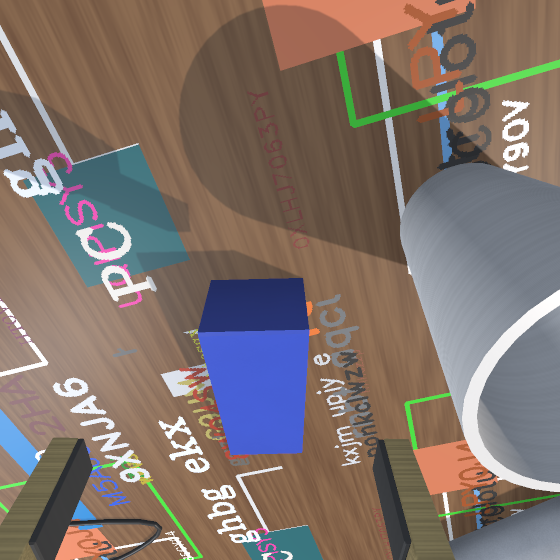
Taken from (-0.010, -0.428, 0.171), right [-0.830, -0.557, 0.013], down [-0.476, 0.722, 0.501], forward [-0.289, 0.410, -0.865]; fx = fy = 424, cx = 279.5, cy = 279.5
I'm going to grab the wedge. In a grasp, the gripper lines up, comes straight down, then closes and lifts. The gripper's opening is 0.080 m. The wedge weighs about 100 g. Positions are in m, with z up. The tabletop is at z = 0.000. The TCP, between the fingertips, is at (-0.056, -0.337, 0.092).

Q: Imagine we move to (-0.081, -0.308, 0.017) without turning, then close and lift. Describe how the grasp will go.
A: It's held firmly, and lifts cleanly.

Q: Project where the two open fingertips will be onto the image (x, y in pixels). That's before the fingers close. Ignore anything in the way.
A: (176, 369) and (343, 370)

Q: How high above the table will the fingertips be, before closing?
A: 0.017 m

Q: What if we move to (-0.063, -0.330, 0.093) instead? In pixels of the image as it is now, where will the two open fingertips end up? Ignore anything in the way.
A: (102, 473) and (377, 473)

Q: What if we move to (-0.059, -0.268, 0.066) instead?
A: (57, 495) and (257, 495)
